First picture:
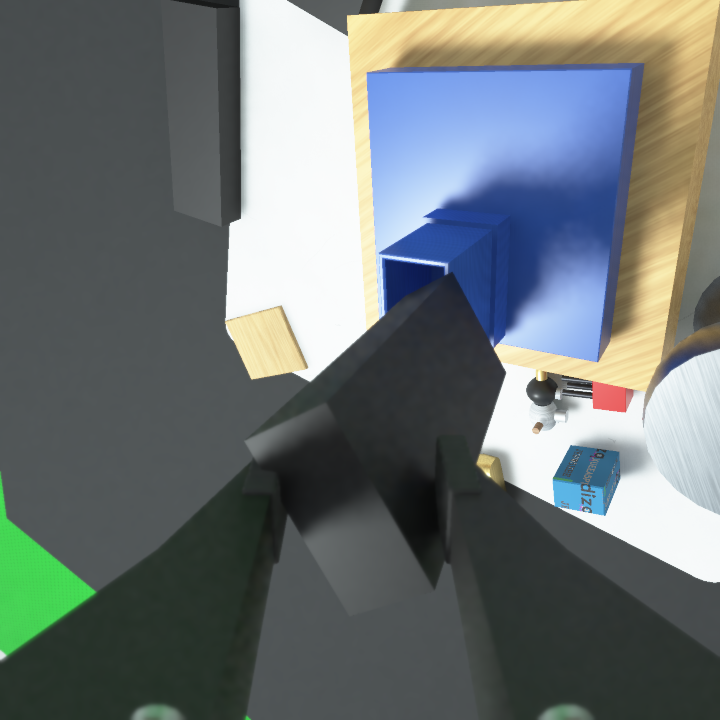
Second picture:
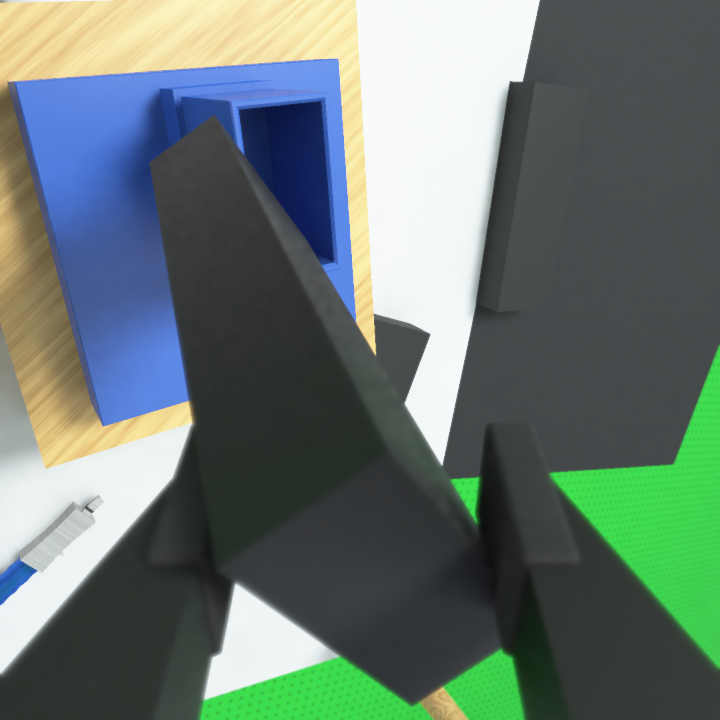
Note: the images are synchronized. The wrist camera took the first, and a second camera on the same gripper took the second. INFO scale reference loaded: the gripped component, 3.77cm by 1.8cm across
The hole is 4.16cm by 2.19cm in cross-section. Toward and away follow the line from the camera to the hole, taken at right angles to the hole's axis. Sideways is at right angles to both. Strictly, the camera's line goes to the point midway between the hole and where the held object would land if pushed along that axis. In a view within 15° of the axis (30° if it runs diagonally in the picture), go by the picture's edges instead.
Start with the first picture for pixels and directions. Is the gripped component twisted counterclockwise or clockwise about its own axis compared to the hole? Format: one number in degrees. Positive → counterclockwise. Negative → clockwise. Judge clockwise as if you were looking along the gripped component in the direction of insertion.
31

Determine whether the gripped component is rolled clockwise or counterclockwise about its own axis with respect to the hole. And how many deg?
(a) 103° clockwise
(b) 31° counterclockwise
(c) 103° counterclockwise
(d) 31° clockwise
b

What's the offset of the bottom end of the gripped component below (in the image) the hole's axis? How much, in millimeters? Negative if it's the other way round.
13

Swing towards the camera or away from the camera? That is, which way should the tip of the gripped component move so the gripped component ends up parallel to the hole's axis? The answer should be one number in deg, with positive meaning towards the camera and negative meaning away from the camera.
16

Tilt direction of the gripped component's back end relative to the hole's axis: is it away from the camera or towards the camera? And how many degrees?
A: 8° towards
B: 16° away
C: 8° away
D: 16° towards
D

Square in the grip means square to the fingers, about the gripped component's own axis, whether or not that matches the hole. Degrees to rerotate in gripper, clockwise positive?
+31°

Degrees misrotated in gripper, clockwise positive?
-31°

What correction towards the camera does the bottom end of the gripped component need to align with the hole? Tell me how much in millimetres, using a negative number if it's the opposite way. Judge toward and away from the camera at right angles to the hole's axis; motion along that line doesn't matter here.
-11

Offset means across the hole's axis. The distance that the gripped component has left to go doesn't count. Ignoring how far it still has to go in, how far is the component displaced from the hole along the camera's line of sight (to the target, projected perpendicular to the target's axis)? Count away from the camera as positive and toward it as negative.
-11 mm
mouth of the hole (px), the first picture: (414, 321)
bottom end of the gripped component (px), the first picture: (455, 334)
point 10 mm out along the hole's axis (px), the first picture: (400, 332)
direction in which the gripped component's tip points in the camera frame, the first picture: [0.30, -0.30, 0.90]
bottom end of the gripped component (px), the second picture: (233, 203)
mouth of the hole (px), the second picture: (291, 192)
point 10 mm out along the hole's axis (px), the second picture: (309, 198)
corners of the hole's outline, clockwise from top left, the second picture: (239, 109), (322, 101), (335, 263), (261, 280)
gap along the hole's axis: 3 mm
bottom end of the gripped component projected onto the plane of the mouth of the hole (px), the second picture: (228, 201)
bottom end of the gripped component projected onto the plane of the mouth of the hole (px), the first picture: (459, 330)
